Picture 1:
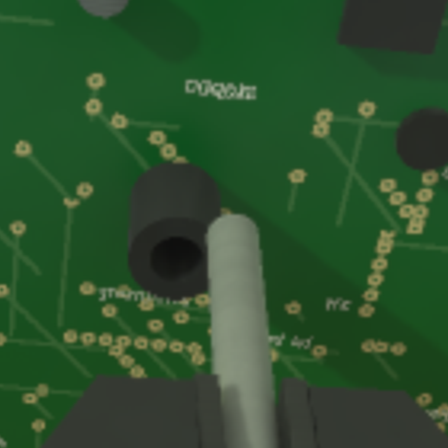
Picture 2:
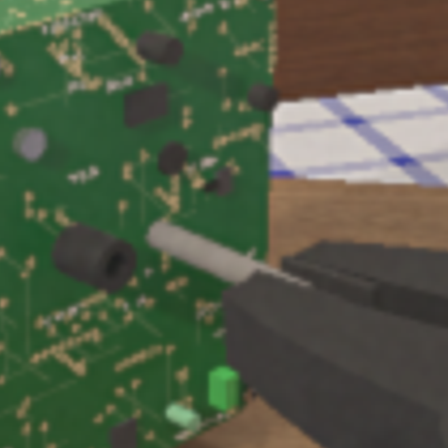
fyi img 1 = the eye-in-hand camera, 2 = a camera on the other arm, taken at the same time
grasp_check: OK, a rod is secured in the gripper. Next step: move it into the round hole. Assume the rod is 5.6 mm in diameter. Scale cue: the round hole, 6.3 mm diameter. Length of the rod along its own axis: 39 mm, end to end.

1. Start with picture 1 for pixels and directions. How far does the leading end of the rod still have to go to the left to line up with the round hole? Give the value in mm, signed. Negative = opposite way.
6.5
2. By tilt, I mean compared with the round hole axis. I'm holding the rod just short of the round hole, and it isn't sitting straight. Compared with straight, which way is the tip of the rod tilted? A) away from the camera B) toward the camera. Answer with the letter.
B
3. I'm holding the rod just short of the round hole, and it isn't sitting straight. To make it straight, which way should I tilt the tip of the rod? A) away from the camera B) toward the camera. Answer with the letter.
A
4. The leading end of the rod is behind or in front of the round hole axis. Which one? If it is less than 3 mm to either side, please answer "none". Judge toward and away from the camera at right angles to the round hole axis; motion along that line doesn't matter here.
in front
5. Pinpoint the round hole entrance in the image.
(176, 259)
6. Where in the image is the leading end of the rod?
(232, 236)
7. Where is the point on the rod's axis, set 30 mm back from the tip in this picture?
(245, 415)
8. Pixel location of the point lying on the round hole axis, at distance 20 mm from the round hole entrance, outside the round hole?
(179, 360)
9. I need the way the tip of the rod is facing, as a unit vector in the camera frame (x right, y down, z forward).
[0.04, -0.66, 0.75]
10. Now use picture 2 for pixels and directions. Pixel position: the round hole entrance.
(116, 267)
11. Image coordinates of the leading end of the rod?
(158, 233)
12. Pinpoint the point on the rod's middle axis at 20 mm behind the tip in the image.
(231, 266)
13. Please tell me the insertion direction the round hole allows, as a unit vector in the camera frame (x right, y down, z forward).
[-0.62, -0.32, 0.71]
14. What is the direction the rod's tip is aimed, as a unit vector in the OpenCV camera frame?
[-0.62, -0.35, 0.70]
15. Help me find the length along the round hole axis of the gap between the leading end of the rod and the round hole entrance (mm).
7.1 mm
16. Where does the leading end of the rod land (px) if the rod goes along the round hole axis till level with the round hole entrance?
(133, 224)
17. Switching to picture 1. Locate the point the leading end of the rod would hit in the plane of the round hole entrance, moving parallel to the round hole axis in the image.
(229, 203)
